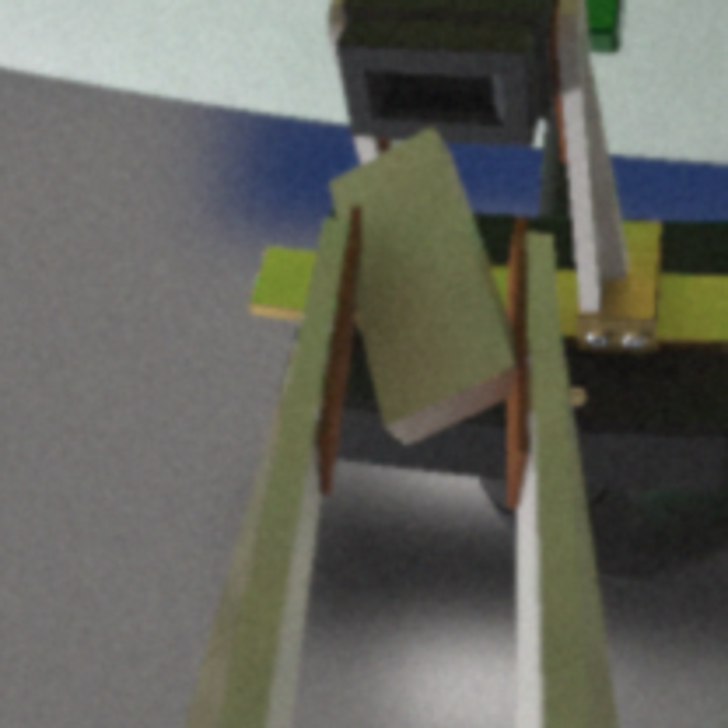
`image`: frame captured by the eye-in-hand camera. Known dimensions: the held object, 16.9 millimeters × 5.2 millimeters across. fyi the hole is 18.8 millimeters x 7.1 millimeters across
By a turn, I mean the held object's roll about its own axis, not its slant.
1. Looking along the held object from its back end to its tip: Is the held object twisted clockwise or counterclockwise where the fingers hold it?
Counterclockwise

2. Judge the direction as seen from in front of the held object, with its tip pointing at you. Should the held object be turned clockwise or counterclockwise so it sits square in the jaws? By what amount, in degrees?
31° counterclockwise

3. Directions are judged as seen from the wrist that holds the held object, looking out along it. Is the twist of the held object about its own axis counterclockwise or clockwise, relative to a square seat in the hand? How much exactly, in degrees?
31° counterclockwise
